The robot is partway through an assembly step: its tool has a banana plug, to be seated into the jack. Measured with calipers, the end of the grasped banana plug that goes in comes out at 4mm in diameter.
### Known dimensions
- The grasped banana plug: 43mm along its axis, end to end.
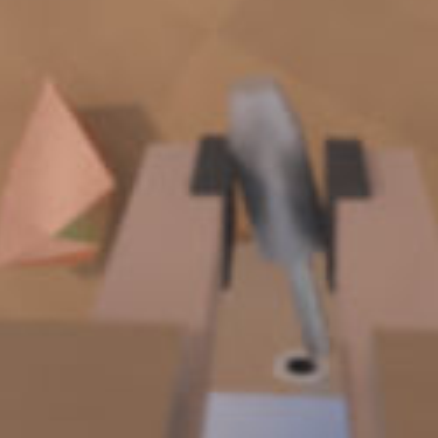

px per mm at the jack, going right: 7.0
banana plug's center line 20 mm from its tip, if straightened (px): (322,220)
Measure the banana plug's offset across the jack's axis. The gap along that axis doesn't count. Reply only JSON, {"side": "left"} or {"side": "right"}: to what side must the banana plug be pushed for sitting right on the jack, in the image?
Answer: {"side": "left"}
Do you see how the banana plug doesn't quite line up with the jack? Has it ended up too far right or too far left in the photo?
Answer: It's ended up too far right.
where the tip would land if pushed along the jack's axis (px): (319,360)
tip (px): (319,350)
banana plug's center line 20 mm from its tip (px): (289,230)
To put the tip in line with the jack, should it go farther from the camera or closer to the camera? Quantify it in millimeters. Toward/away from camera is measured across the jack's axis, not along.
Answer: 1.8 mm closer
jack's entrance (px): (301,366)
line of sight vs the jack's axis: 59 deg
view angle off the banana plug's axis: 55 deg
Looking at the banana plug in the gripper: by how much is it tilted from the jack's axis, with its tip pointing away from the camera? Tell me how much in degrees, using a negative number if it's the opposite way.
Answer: +7
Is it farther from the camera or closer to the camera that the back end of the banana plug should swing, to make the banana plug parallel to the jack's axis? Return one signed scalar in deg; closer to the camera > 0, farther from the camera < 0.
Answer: -7
